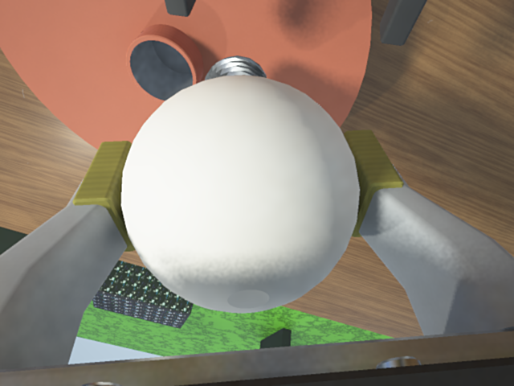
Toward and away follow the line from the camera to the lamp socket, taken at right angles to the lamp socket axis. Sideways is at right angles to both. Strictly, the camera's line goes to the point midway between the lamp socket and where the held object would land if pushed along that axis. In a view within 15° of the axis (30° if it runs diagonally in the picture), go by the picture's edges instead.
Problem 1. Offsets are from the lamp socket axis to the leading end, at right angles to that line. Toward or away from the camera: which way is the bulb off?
Toward the camera

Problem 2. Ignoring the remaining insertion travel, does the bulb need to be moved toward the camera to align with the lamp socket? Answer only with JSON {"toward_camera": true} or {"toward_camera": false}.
{"toward_camera": false}

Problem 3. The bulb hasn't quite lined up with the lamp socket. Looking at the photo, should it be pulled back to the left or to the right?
It should be pulled back to the left.

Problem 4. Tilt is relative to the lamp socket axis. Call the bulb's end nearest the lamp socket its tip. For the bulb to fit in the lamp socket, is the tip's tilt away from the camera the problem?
Yes

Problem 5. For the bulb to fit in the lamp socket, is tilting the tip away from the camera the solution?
No

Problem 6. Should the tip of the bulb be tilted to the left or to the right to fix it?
The tip should be tilted to the right.

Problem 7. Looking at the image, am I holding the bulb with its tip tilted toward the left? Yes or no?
Yes
